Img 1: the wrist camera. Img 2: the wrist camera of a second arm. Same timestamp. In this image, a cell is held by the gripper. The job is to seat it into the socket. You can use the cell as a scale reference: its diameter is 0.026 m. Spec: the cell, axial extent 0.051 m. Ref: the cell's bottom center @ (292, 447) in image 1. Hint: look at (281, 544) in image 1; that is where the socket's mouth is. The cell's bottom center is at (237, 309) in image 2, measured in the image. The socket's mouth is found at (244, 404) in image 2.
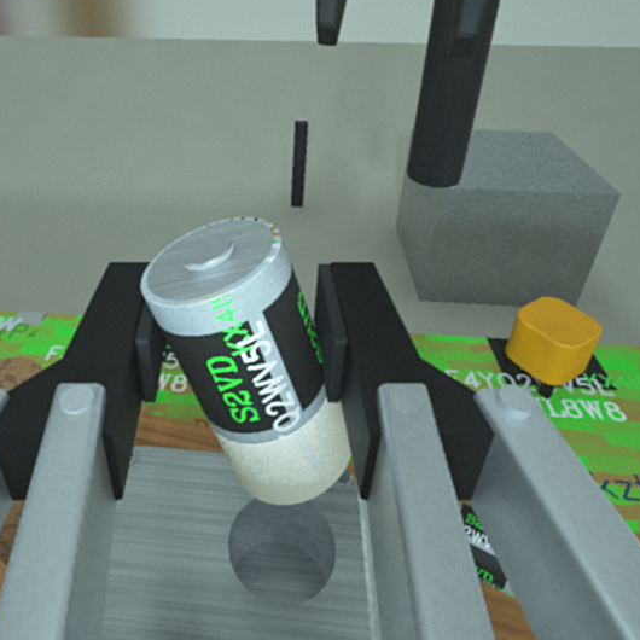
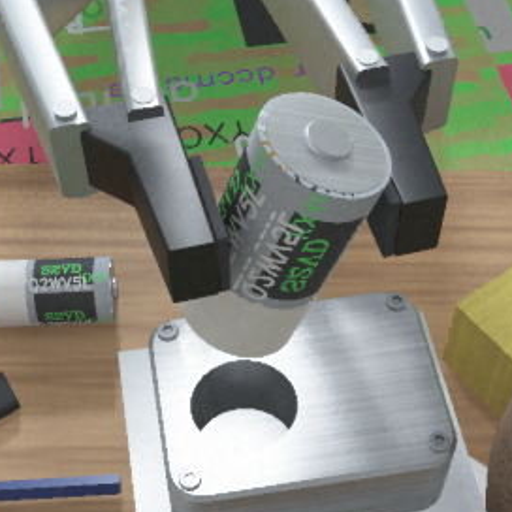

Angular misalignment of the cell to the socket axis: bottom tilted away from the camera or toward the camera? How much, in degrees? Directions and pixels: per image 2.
Toward, 1 deg
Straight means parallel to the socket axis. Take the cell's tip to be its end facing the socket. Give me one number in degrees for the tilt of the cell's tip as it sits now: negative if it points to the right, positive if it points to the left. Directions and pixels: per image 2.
+20°
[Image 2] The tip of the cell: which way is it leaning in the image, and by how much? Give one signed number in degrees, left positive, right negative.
20°
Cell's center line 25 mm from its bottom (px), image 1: (255, 361)
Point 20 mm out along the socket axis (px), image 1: (285, 495)
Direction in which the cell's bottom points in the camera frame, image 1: [0.33, 0.85, 0.41]
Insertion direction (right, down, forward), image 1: [0.00, 0.87, 0.50]
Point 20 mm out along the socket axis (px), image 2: (243, 357)
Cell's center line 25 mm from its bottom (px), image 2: (278, 234)
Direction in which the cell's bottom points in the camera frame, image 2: [-0.37, 0.54, 0.76]
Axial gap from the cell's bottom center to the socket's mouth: 37.8 mm
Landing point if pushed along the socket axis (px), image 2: (240, 403)
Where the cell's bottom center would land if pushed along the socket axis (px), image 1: (285, 545)
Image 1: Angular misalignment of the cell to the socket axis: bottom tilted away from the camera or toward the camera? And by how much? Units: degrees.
Toward, 1 deg
